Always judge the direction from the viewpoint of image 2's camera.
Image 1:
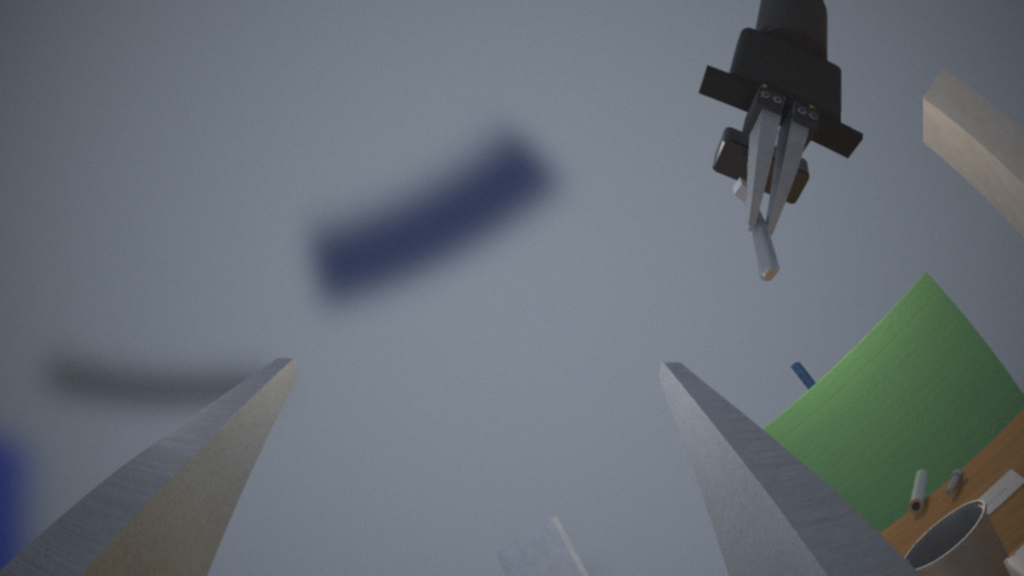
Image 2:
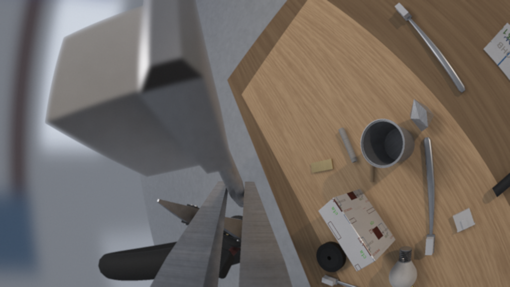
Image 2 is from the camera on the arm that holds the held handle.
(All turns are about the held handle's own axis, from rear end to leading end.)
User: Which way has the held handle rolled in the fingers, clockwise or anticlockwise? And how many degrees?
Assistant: Anticlockwise, 13.4 deg
